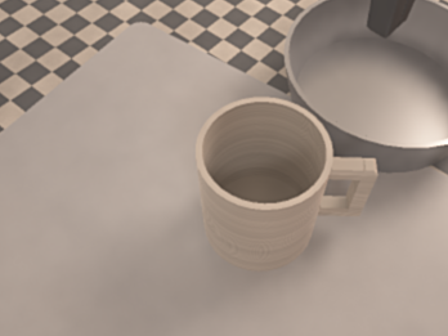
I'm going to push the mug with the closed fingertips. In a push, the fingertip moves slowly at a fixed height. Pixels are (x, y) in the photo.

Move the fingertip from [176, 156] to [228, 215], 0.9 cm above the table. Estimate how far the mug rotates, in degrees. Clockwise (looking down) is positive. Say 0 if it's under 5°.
-12
